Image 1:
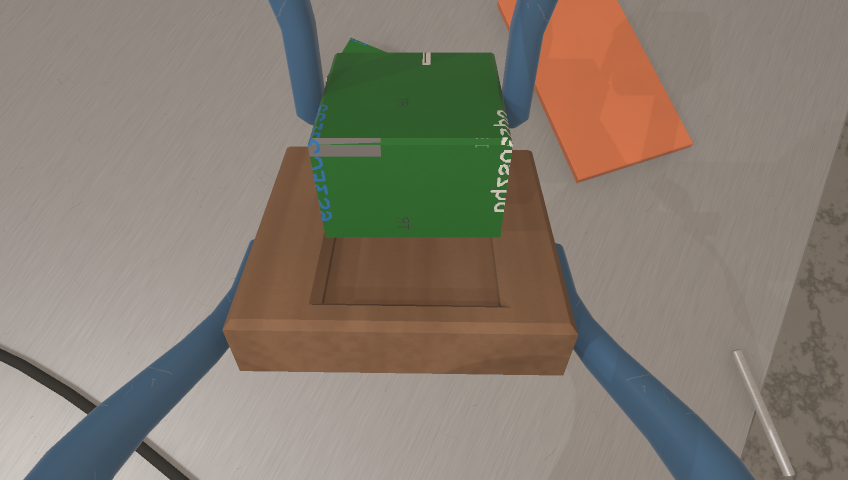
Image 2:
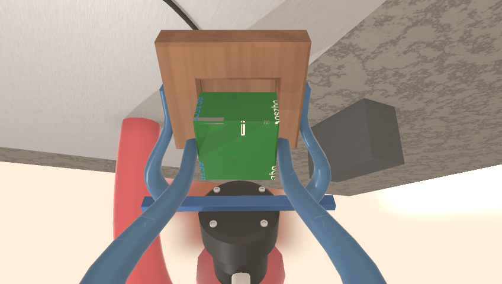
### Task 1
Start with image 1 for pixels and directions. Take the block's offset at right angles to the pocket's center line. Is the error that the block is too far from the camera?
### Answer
Yes
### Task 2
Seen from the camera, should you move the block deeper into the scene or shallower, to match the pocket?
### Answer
Shallower
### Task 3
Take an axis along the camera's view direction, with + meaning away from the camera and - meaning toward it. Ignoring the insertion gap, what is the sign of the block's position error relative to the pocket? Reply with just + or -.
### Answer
+
